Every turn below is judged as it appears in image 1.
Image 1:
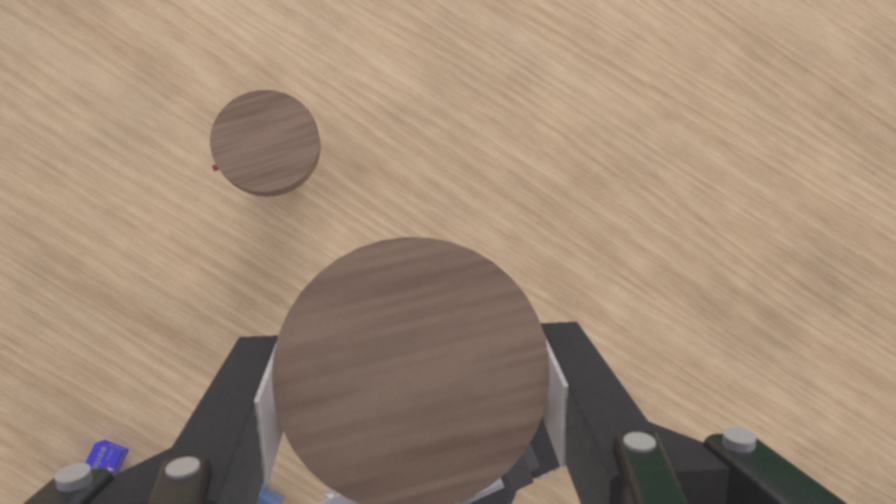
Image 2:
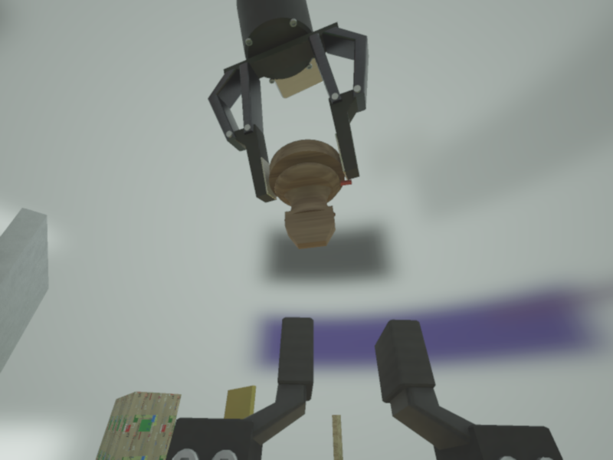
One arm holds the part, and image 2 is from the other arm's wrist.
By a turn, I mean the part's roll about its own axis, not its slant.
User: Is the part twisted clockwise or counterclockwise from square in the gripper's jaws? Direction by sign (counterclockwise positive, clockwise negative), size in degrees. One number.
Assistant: 11
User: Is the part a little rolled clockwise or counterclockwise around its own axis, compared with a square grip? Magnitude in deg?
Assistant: 11 degrees counterclockwise
